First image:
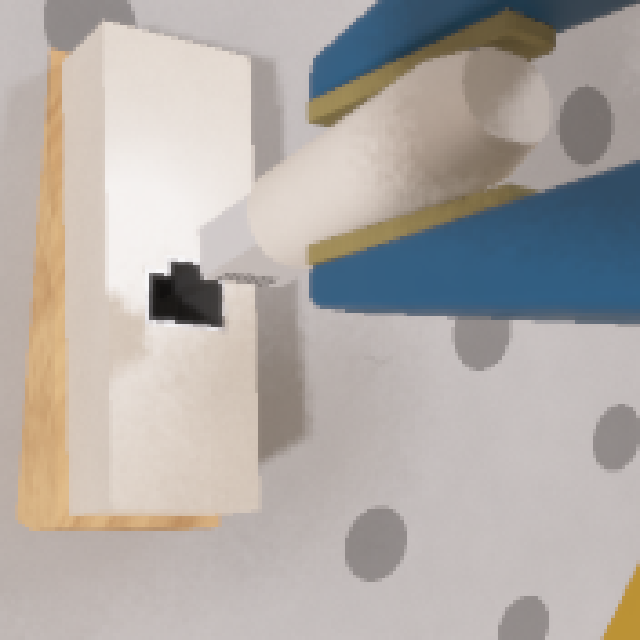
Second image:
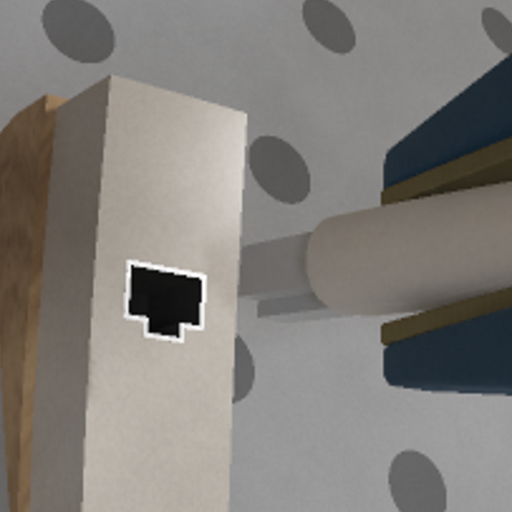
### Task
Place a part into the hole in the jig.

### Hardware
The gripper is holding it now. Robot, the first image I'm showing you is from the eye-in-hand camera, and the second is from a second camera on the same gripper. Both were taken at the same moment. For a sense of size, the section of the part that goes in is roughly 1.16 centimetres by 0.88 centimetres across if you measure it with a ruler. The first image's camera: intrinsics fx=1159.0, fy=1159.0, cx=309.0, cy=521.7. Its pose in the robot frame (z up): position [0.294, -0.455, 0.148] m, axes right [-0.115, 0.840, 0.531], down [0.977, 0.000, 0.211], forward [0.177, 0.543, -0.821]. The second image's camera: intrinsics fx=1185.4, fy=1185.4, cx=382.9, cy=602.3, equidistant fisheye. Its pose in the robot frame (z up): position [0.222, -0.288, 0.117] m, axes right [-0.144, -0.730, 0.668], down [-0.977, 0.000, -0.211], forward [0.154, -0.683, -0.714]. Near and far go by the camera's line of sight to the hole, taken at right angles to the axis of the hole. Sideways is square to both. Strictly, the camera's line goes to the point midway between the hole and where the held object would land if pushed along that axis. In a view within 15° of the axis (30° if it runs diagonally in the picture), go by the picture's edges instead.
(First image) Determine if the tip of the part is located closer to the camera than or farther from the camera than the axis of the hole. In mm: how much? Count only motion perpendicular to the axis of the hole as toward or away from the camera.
closer, 2.4 mm

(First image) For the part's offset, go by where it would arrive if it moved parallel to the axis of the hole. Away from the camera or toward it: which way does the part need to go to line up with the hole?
away

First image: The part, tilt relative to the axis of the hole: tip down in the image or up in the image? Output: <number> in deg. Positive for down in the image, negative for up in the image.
3
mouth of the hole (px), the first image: [186, 300]
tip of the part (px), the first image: [238, 259]
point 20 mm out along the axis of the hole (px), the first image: [254, 269]
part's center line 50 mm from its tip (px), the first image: [492, 105]
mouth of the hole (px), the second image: [165, 295]
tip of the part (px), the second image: [274, 279]
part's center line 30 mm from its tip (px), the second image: [440, 253]
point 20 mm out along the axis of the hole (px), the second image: [249, 271]
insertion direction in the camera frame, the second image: [-0.68, -0.04, 0.73]
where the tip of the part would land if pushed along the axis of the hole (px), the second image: [183, 304]
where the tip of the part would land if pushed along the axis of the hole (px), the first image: [167, 293]
